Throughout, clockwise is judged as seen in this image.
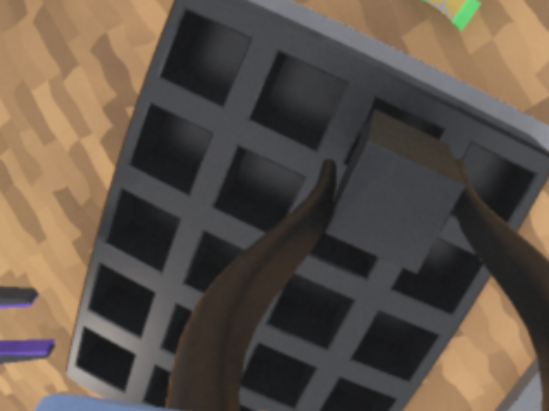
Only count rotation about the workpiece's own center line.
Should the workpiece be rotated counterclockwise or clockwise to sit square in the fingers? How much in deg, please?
Counterclockwise, 26 degrees
